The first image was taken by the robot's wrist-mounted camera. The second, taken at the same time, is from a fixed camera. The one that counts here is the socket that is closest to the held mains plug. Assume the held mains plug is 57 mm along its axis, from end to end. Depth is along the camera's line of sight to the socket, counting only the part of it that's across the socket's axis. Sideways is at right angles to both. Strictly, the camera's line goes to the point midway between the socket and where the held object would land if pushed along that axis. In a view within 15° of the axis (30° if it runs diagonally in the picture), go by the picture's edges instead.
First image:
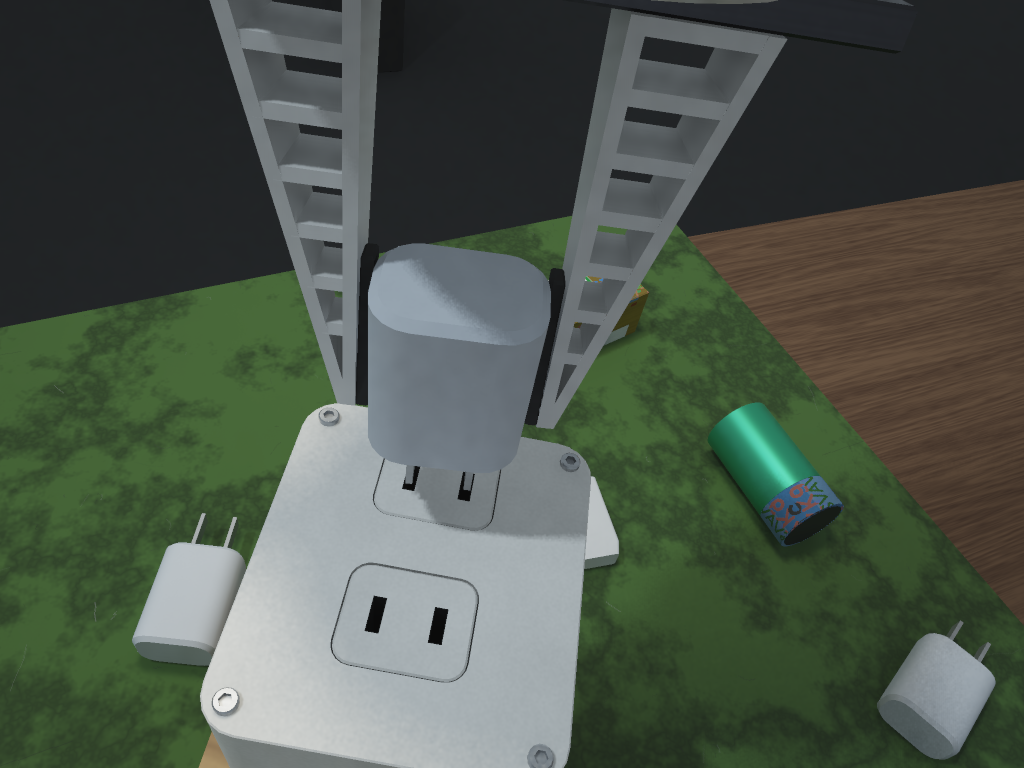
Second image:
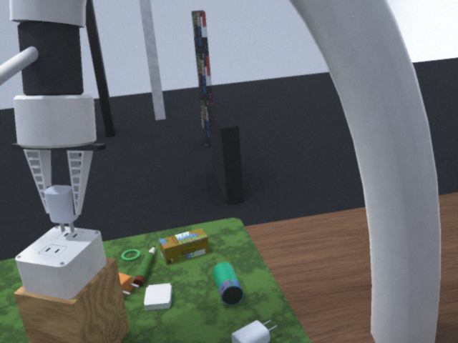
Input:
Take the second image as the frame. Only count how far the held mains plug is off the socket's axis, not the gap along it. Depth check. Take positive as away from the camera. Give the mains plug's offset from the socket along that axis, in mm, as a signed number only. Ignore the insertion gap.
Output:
-2.0

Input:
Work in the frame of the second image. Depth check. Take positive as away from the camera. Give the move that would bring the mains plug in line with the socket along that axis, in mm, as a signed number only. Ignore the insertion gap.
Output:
+2.0

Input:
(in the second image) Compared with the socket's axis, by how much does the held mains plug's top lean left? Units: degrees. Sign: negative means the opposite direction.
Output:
0

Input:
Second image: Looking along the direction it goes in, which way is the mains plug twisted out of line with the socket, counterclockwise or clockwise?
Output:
It's twisted 5° counterclockwise out of line.

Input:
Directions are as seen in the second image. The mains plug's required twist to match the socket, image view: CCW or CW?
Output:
CW

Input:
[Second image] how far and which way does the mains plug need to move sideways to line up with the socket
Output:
1.6 mm right

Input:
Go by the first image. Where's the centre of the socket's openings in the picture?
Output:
(438, 481)

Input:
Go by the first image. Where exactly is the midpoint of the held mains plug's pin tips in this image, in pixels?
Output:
(439, 475)

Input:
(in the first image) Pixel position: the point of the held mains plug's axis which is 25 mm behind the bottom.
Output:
(447, 405)

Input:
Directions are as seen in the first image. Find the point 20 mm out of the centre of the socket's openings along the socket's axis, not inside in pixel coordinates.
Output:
(445, 429)

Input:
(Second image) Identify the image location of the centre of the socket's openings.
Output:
(70, 235)

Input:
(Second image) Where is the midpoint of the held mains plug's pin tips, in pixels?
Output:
(68, 231)

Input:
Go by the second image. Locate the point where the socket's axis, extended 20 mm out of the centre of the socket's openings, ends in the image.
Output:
(67, 220)

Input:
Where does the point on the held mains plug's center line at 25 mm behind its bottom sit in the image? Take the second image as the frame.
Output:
(63, 213)

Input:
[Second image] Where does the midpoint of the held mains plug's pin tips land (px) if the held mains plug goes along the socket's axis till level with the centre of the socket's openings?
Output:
(69, 236)

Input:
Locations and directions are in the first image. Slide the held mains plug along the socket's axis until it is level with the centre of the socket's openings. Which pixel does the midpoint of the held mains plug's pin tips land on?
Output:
(437, 490)

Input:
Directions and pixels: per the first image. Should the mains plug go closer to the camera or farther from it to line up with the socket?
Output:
Farther

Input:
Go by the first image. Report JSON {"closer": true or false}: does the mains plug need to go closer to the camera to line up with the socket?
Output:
{"closer": false}

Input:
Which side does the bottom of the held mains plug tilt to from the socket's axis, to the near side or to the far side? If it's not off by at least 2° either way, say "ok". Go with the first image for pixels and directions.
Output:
ok
